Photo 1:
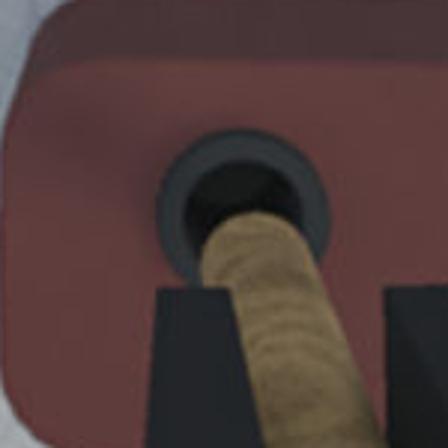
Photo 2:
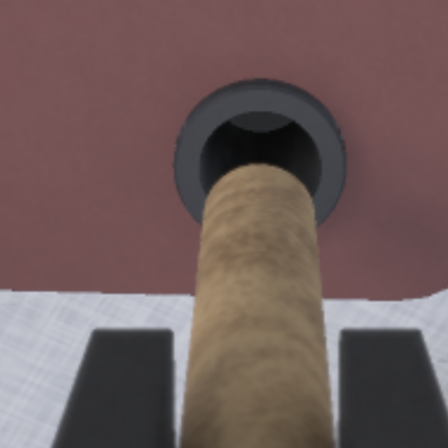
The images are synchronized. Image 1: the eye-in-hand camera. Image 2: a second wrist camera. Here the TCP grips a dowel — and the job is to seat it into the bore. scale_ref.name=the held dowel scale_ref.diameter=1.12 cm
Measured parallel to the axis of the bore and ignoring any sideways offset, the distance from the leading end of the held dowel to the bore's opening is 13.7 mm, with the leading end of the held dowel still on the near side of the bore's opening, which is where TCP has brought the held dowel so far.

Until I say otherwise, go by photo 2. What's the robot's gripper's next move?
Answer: It's lined up and straight, so slide it straight in.
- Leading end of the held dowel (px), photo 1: (256, 268)
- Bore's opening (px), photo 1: (243, 220)
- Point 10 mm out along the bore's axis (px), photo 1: (252, 250)
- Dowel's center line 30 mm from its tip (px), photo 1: (292, 394)
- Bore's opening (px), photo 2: (260, 169)
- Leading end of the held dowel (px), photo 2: (259, 216)
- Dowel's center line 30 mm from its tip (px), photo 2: (257, 384)
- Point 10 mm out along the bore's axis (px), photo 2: (260, 206)
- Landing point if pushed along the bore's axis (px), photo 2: (259, 163)
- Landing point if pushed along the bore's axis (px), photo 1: (244, 226)
